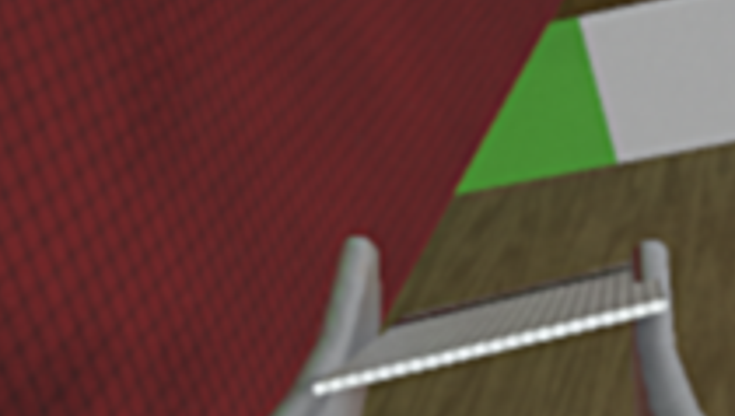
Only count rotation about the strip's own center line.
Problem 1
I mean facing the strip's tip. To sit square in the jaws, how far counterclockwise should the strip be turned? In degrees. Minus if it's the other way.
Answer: 14
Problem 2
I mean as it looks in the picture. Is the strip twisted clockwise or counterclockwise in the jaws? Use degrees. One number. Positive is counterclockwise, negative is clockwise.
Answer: 14
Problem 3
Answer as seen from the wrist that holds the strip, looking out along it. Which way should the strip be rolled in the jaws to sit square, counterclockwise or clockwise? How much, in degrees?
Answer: Clockwise, 14 degrees
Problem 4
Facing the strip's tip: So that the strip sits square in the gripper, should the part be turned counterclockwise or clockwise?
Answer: Counterclockwise
